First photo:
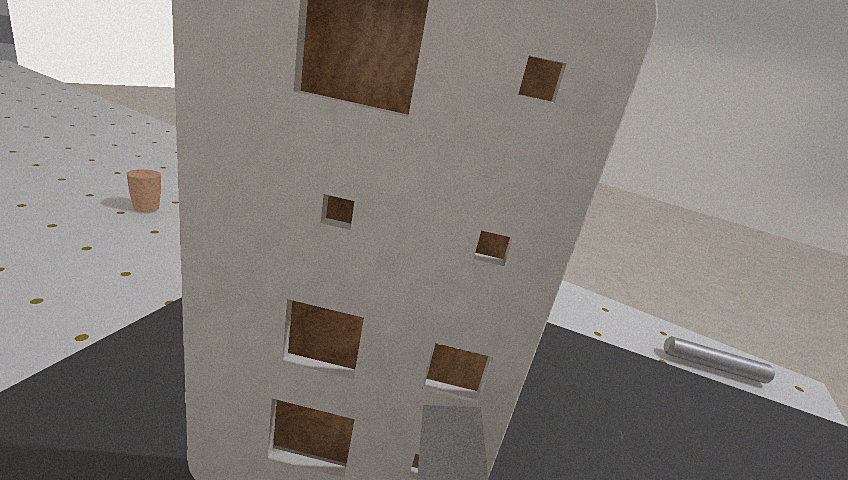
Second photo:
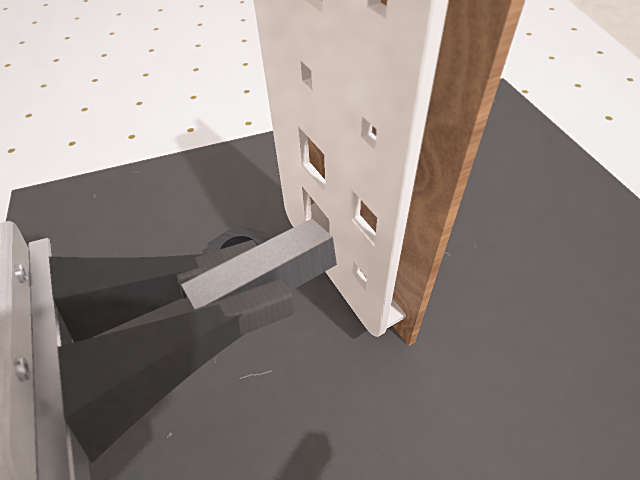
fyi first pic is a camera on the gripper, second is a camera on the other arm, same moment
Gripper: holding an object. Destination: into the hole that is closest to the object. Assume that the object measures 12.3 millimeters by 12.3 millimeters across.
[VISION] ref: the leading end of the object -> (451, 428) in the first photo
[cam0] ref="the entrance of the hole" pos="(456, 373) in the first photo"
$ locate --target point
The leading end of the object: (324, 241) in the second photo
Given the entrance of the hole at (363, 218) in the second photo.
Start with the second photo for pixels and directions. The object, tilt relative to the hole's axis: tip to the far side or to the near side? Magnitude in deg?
3 degrees to the far side

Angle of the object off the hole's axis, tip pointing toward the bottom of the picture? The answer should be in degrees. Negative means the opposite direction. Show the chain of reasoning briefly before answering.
Tip at (324, 241)
30 mm back along its center line: (243, 285)
If it were straight, that would be at (240, 281)
The difference has a component of 4.0 px toward the bottom of the picture
At about 3.26 px/mm, that's 4.0 / 3.26 = 1.2 mm
Its tail end leans asin(1.2 / 30) = 2° that way, so its tip points toward the top of the picture
Answer: -2

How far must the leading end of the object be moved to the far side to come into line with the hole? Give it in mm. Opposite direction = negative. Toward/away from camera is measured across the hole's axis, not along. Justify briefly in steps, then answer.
The second photo: tip at (324, 241), hole at (363, 218)
The first photo: tip at (451, 428), hole at (456, 373)
Let g be the gap along the axis, d the offset away from the second photo's camera, and s the offset downward in the second photo
s ≈ 1.4 mm
In the second photo it looks 14.7 mm out along the axis: 0.92 g + 0.39 d = 14.7
In the first photo it looks -0.2 mm across the axis (right is positive): -0.7 d + 0.71 s = -0.2
Solving: g = 15.3 mm, d = 1.7 mm
Answer: -1.7

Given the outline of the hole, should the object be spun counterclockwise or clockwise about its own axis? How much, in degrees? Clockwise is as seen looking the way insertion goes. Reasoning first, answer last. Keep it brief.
Across its tip, its midline runs from (322, 227) to (326, 255)
Matched to the hole, that would run from (324, 229) to (324, 252)
So it's rolled about 11° counterclockwise
Answer: 11 degrees clockwise

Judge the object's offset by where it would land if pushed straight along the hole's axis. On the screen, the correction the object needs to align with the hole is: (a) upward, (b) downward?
(a) upward

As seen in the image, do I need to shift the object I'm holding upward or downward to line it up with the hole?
upward
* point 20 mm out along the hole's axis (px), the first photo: (451, 438)
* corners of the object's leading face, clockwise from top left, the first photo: (422, 405), (481, 407), (478, 450), (423, 448)
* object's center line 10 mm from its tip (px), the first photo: (451, 468)
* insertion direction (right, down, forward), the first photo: [0.12, -0.37, 0.92]
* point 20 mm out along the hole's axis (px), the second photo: (311, 243)
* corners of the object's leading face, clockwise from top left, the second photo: (311, 218), (332, 236), (336, 264), (316, 245)
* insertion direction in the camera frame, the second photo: [0.86, -0.41, 0.29]
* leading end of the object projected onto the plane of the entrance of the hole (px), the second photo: (363, 223)
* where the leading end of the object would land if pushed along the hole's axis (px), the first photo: (455, 380)
